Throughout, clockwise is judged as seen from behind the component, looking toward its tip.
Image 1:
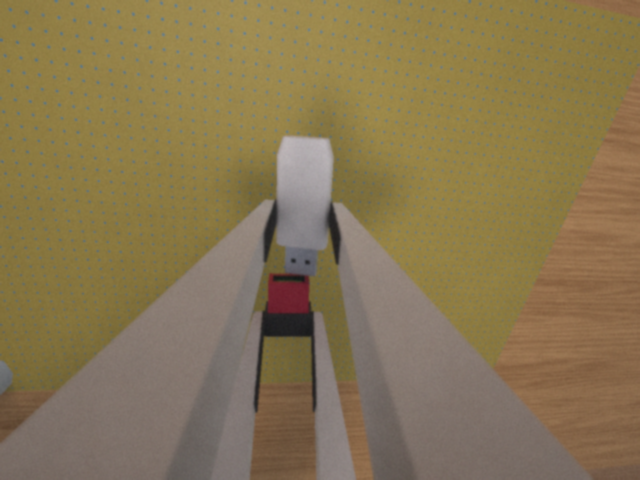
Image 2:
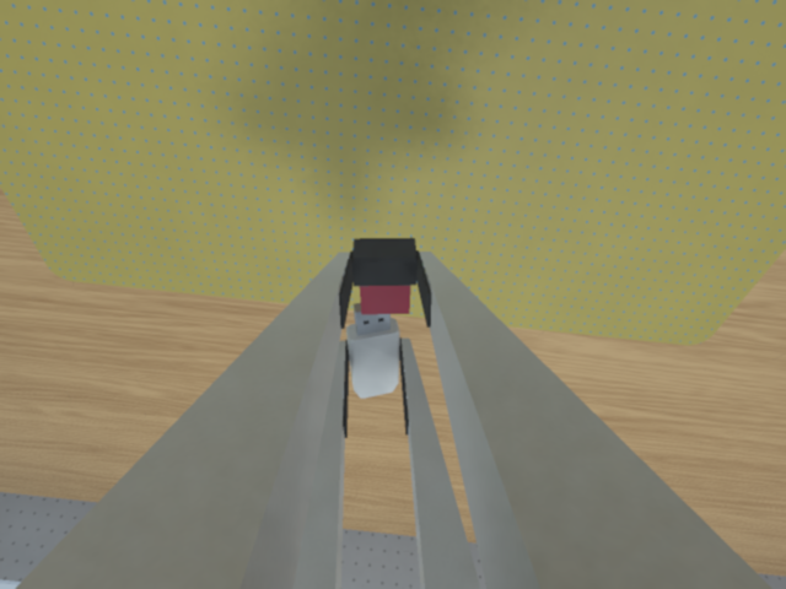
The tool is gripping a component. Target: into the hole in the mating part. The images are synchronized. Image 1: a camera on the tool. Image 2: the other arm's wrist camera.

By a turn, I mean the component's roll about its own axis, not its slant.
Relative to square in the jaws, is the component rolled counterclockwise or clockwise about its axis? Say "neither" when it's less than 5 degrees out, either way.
Clockwise
